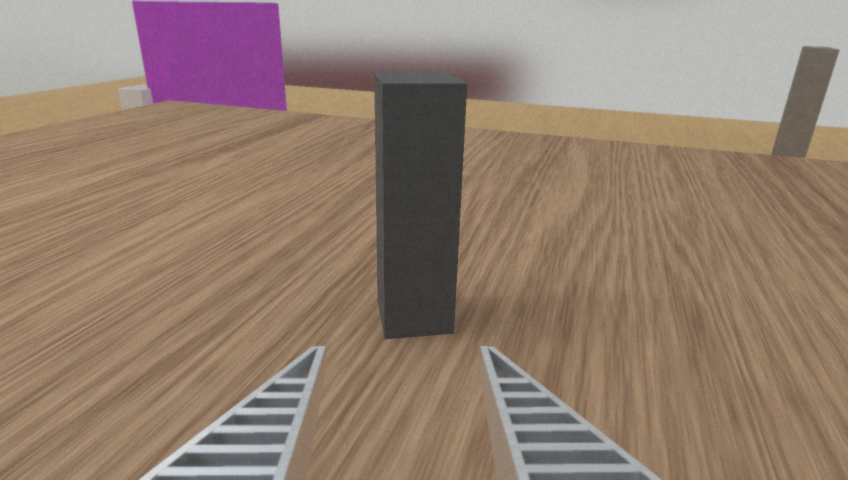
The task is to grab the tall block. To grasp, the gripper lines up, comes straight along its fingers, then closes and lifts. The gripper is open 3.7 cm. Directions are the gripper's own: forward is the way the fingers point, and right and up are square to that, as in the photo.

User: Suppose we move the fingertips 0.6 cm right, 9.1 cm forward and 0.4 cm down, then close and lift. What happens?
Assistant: It's held firmly, and lifts cleanly.

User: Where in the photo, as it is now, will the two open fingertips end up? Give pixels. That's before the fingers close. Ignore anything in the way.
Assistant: (372, 227) and (465, 228)
